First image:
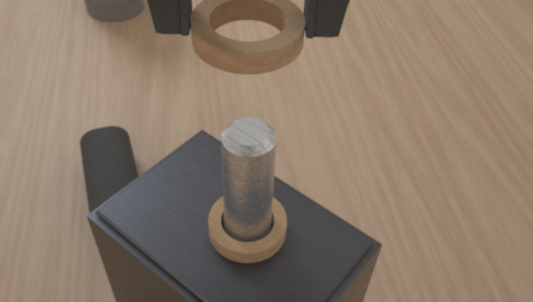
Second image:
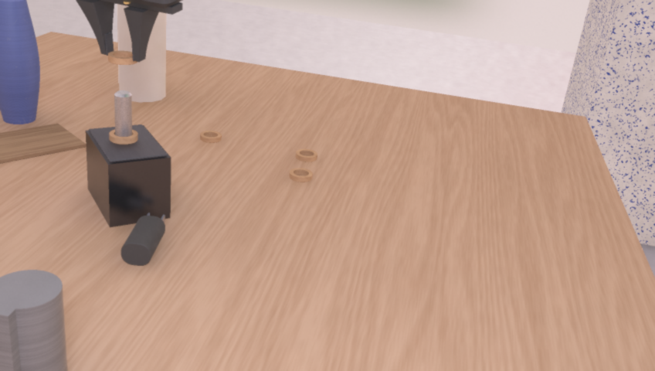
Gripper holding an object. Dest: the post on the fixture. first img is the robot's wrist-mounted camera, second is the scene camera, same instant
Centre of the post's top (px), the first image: (249, 131)
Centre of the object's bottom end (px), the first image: (247, 40)
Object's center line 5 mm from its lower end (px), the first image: (248, 20)
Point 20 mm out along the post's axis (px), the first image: (250, 66)
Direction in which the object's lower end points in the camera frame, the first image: [-0.03, 0.69, 0.72]
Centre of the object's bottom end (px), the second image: (123, 61)
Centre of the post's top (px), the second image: (122, 92)
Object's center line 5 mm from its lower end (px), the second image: (123, 55)
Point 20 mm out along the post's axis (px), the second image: (122, 69)
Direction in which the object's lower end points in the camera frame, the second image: [-0.11, 0.90, 0.42]
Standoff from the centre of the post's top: 27.1 mm
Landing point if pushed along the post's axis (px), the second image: (123, 92)
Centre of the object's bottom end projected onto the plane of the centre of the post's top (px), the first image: (246, 131)
